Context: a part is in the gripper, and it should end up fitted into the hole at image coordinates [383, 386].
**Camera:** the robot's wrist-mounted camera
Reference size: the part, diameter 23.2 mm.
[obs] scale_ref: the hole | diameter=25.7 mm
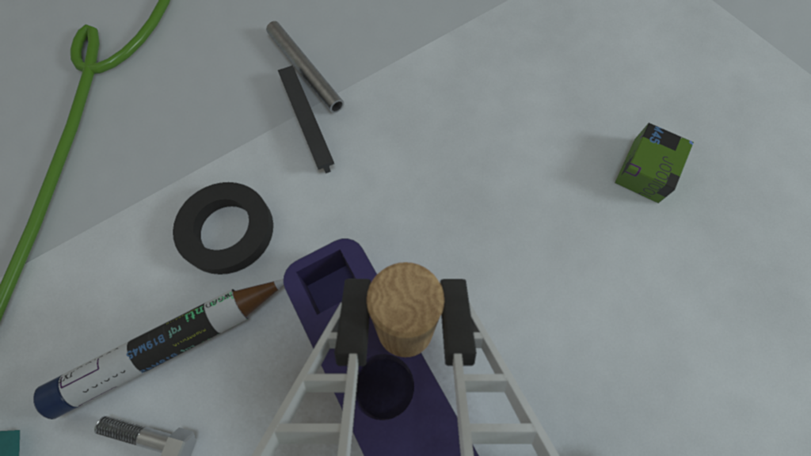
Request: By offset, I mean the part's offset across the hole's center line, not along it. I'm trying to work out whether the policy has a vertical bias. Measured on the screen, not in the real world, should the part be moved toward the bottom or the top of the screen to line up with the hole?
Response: Bottom
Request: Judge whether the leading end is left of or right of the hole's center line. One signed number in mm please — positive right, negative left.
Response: 9.2
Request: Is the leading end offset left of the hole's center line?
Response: no
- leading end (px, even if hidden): (405, 328)
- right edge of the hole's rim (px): (414, 386)
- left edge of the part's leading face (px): (381, 328)
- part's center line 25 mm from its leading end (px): (405, 317)
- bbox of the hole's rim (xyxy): [351, 354, 414, 420]
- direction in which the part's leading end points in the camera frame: [0.00, 0.37, 0.93]
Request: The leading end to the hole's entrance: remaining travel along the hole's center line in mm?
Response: Unclear from nearly end-on: probably 0 to 9 mm. A side view would settle it.
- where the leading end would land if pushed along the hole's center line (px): (405, 330)
